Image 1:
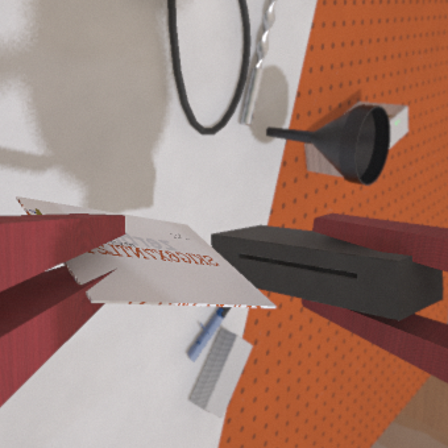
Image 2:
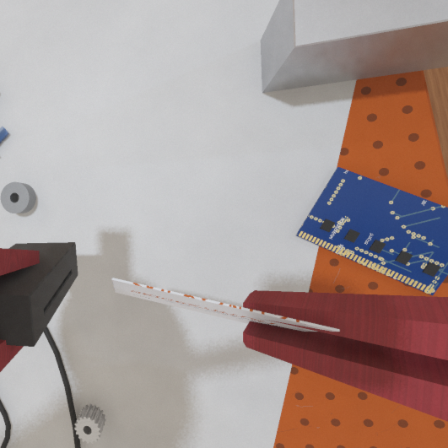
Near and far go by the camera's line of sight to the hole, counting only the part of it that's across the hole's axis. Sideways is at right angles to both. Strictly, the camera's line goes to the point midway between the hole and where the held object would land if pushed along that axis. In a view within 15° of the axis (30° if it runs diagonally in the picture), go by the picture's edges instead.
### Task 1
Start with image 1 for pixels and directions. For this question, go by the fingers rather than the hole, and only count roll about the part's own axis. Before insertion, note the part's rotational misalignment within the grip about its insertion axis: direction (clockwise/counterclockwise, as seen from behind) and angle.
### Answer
Clockwise, 28°

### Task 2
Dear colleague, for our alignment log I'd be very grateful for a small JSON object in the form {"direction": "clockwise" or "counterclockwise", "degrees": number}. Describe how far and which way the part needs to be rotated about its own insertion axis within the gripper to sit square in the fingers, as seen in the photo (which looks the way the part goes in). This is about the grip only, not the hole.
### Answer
{"direction": "counterclockwise", "degrees": 28}

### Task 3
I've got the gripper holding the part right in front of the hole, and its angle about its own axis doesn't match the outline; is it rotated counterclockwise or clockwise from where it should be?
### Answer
It's rotated 28° clockwise from where it should be.

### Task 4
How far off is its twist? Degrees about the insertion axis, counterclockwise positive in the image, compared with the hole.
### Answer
-28

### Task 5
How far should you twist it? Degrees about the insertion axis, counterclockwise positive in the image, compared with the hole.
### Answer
+28

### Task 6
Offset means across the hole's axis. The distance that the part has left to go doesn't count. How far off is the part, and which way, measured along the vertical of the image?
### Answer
7 mm toward the top

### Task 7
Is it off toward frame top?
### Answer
Yes

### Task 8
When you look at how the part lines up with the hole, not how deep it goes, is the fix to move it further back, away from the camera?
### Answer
No

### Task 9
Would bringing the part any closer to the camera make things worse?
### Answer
No

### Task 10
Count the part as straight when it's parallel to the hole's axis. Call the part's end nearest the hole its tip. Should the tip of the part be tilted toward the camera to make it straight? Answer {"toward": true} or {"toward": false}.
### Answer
{"toward": true}

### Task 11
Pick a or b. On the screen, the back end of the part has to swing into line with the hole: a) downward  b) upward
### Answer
a

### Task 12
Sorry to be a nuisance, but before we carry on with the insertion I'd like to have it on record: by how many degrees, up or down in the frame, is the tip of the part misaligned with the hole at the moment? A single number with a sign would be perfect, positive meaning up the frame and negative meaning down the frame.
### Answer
-12°

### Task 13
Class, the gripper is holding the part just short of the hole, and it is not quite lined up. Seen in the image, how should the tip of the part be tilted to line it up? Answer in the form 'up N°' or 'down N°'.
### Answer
up 12°
